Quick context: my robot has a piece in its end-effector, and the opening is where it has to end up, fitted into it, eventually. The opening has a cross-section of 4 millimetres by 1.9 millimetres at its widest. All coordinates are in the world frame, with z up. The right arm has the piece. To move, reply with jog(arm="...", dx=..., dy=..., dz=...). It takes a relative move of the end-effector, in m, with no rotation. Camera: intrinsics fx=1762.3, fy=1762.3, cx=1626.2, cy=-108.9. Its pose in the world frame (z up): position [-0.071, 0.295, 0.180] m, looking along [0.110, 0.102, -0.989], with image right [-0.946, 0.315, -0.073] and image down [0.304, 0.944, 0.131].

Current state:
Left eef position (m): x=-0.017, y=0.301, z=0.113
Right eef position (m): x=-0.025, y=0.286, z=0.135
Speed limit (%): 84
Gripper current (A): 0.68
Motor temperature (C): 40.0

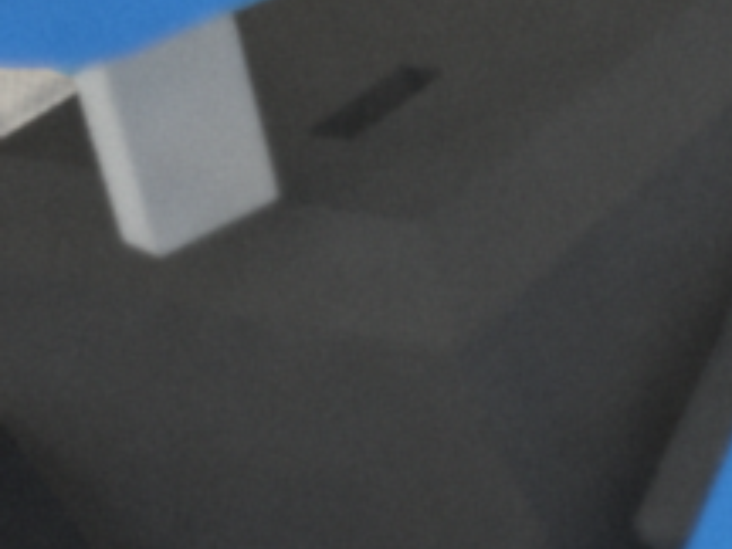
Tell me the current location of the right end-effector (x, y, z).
x=-0.025, y=0.286, z=0.135
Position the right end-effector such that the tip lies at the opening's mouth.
jog(arm="right", dx=-0.001, dy=-0.002, dz=-0.007)
